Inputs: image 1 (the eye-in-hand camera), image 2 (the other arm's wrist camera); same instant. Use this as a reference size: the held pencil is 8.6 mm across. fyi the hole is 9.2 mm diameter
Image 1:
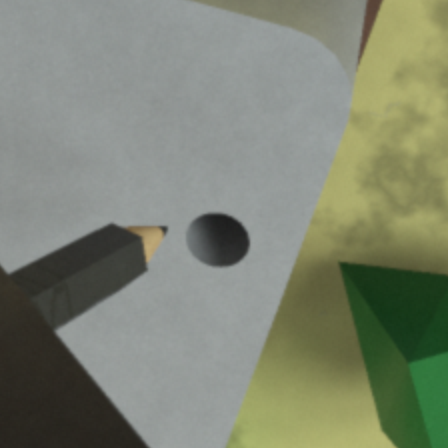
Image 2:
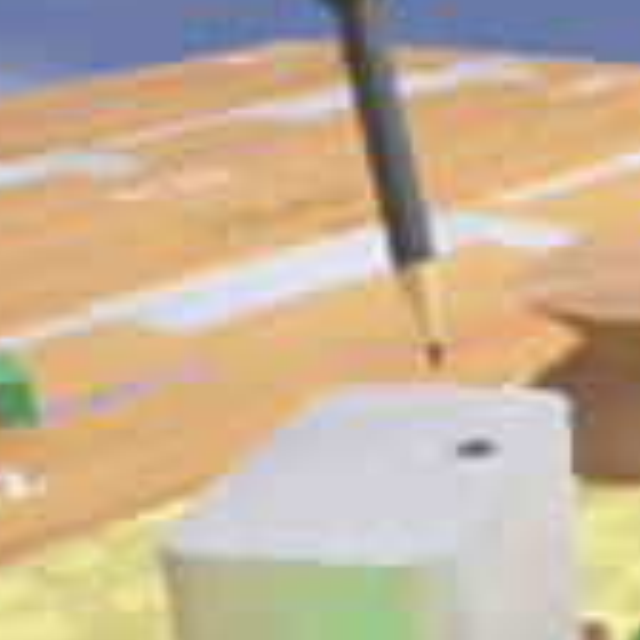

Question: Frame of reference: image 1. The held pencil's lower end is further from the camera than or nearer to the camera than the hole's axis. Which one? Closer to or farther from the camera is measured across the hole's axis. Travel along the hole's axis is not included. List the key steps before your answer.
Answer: Image 1: leading end at [165, 228], hole at [217, 240]
Image 2: leading end at [439, 370], hole at [472, 449]
Let g be the gap along the axis, d the offset away from image 1's camera, and s the offset to the right in image 1
s ≈ -7.3 mm
In image 1 it looks 0.5 mm out along the axis: 0.5 g + 0.86 d + 0.03 s = 0.5
In image 2 it looks 14.3 mm out along the axis: 0.94 g - 0.31 d - 0.11 s = 14.3
Solving: g = 12.3 mm, d = -6.3 mm
=> Nearer
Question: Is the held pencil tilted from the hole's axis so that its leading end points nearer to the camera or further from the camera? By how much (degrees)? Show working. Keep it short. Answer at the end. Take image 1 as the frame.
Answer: Leading end at [165, 228]
30 mm back along its center line: [80, 276]
If it were straight, that would be at [120, 348]
The difference has a component of 46.9 px nearer to the camera
At about 6.97 px/mm, that's 46.9 / 6.97 = 6.7 mm
Its tail end leans asin(6.7 / 30) = 13° that way, so its leading end points further from the camera
=> 13 degrees further
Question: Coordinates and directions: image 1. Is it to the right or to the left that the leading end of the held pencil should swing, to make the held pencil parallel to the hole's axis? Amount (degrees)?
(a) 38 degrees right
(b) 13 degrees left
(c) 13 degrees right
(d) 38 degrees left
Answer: b
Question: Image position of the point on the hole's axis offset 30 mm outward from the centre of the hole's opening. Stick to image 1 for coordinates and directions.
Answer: [183, 353]
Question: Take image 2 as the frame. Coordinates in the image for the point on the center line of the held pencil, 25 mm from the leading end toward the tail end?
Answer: [405, 225]
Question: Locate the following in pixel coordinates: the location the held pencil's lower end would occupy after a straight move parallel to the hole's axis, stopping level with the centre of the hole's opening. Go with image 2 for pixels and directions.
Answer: [445, 436]
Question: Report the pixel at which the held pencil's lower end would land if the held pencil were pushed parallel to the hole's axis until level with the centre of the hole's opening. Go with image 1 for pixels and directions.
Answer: [180, 189]
